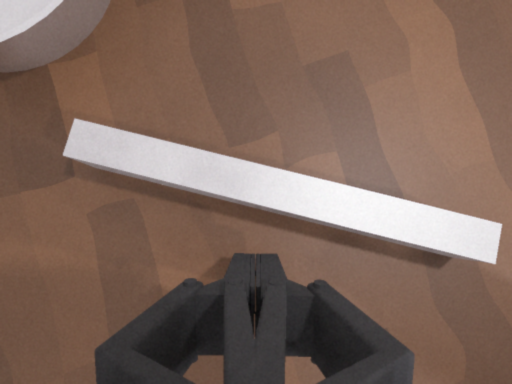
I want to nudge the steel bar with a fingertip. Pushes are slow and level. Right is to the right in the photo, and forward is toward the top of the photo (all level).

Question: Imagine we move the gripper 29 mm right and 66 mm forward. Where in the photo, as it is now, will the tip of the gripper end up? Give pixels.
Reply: (314, 138)

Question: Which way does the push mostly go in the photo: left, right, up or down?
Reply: up

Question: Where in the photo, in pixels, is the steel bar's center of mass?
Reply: (277, 193)

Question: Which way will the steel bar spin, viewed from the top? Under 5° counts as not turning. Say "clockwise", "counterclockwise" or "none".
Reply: counterclockwise

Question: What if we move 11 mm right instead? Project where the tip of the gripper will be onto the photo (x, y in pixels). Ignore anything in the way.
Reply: (279, 276)

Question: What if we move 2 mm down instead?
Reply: (255, 275)
